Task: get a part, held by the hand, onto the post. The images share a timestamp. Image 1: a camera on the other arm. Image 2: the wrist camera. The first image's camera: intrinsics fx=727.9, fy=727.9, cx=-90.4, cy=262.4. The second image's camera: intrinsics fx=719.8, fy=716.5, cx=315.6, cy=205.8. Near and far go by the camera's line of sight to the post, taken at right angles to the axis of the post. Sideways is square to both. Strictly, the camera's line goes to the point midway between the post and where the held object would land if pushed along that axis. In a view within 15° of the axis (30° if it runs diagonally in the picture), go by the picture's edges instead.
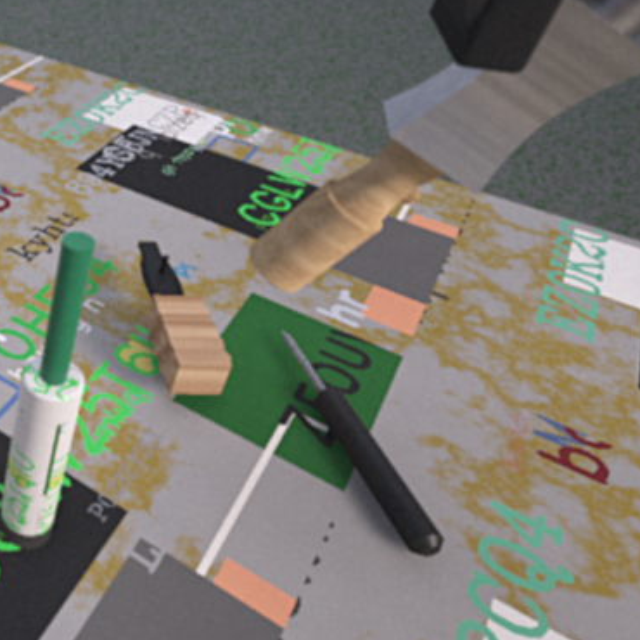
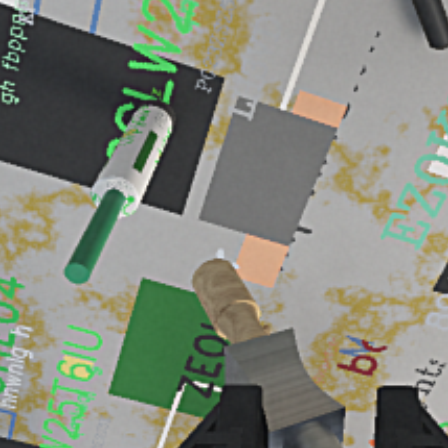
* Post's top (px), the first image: [78, 240]
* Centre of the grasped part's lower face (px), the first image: [273, 268]
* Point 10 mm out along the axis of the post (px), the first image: [87, 196]
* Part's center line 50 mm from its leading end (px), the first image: [571, 35]
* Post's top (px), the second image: [76, 273]
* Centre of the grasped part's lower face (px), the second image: [213, 276]
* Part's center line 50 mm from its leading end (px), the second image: [299, 427]
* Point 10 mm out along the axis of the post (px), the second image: [63, 299]
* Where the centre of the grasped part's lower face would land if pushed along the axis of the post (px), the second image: [214, 270]
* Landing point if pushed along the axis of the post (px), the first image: [269, 278]
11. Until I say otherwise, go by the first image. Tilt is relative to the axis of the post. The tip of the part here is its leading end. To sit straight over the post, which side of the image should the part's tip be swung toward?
Right
